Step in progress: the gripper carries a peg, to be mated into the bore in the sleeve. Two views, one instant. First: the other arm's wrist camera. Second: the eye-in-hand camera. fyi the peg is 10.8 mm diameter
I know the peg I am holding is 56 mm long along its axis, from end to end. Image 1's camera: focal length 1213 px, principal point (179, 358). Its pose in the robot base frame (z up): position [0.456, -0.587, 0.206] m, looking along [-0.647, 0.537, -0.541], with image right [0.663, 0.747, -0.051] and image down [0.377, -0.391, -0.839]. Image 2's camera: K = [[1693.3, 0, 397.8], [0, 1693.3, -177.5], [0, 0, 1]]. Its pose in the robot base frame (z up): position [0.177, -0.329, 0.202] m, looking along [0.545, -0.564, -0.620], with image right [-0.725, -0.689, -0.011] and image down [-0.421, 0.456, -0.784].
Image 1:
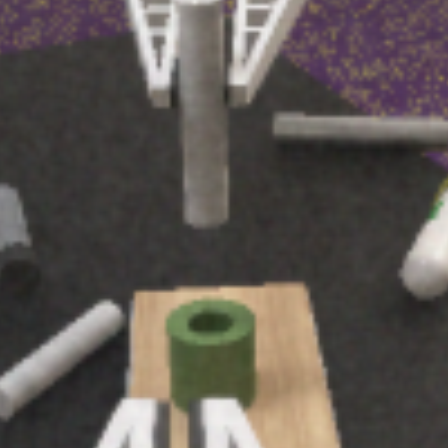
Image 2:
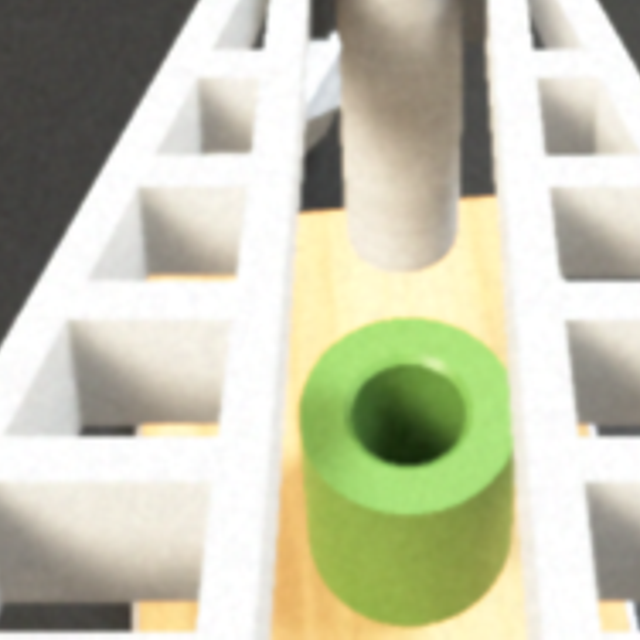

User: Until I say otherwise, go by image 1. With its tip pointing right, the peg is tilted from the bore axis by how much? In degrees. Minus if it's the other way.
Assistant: 0
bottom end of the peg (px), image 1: (207, 217)
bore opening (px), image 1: (210, 320)
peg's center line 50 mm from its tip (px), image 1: (199, 21)
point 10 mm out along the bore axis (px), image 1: (209, 288)
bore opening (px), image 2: (408, 409)
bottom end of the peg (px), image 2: (403, 228)
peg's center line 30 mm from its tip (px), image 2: (399, 5)
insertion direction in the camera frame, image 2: [0.01, 0.78, 0.62]
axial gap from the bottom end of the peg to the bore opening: 30.5 mm
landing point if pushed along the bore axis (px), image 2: (405, 408)
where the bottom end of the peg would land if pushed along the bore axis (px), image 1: (211, 321)
